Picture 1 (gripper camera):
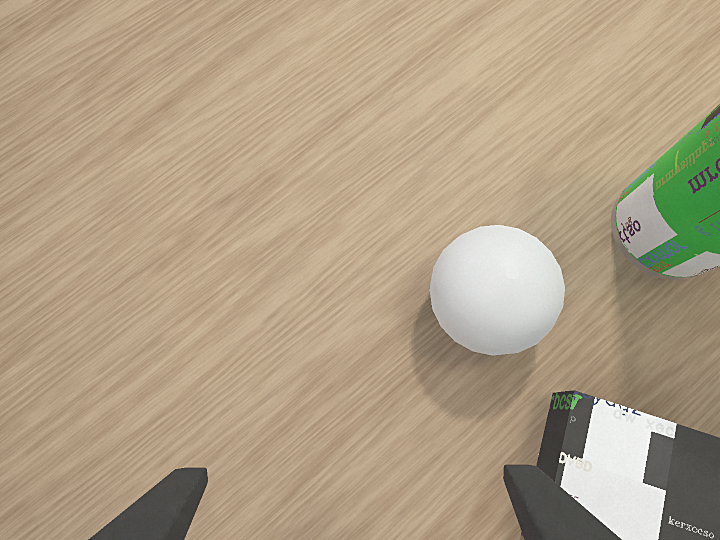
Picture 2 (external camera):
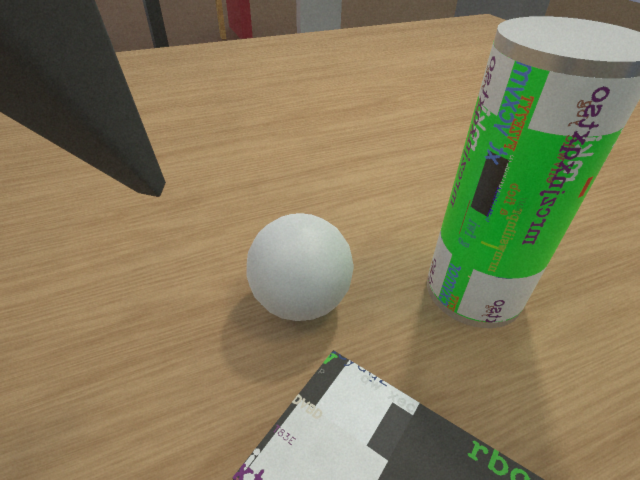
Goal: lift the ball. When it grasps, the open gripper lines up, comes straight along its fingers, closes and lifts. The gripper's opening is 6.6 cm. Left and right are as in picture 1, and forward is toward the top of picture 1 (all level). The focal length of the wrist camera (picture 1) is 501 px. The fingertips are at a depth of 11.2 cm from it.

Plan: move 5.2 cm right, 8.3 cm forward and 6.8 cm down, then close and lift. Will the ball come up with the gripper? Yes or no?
No

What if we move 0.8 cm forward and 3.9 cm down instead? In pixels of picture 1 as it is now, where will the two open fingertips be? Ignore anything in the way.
[250, 432] and [469, 429]
